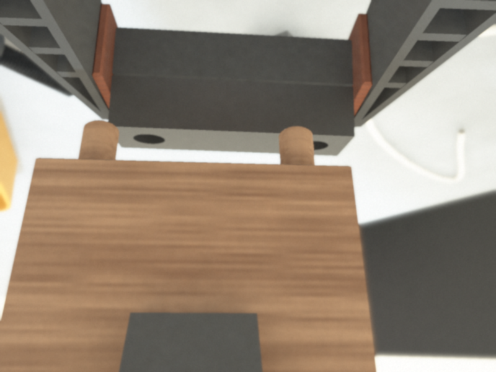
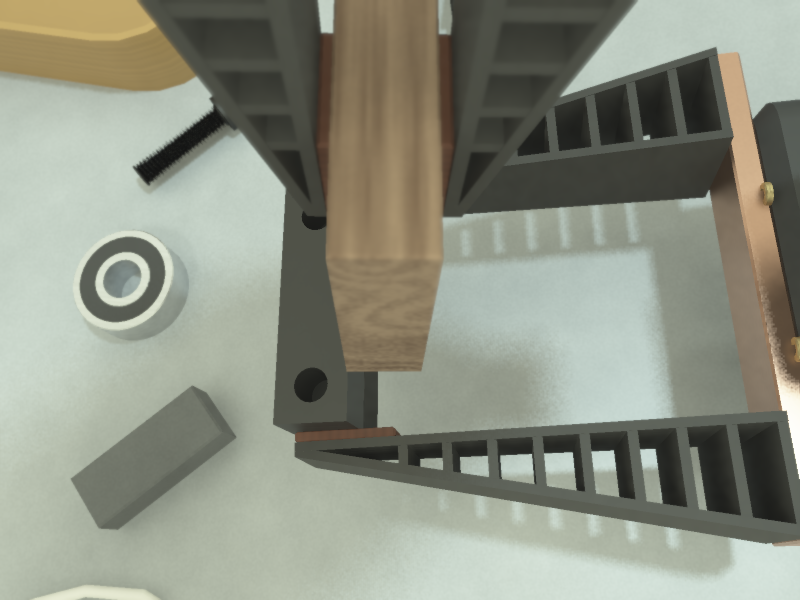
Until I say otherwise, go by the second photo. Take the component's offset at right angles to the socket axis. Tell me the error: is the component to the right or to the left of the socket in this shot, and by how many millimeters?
To the right, 16.3 millimeters
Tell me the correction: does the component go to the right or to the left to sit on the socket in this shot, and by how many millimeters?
To the left, 16.3 millimeters
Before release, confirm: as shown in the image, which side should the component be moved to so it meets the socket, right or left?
Left
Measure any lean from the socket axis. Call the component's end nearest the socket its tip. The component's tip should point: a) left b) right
b
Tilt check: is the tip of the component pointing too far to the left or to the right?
left
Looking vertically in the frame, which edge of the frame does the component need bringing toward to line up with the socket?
The bottom edge
